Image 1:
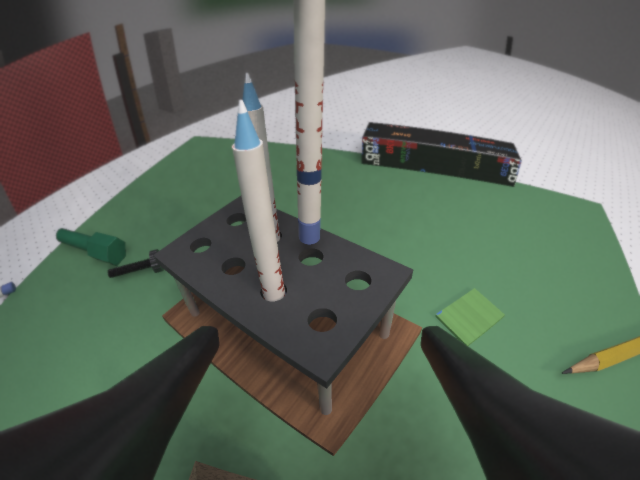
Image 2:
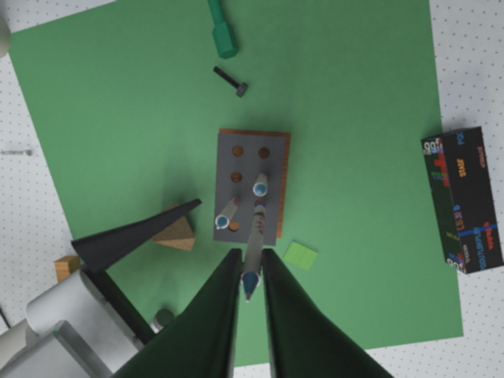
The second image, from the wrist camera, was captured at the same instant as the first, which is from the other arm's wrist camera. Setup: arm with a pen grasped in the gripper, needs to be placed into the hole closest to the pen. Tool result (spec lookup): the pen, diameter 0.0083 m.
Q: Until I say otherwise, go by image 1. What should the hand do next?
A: Tilt the pen's tail end 2.8 deg left and 3.2 deg away from the camera, pivoting on its leading end. Shift the pen 0.9 mm toward the camera. Then push it straight in.
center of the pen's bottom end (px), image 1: (309, 238)
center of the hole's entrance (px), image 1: (311, 256)
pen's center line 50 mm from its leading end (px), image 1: (308, 118)
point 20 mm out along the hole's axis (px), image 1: (308, 217)
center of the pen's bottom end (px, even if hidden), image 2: (260, 205)
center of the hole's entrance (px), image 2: (260, 204)
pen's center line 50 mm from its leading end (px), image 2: (257, 229)
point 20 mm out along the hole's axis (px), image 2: (259, 209)
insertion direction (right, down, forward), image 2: [0.06, -0.15, 0.99]
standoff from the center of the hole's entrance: 8.7 mm
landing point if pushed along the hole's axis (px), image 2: (260, 203)
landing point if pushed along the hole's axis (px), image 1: (310, 255)
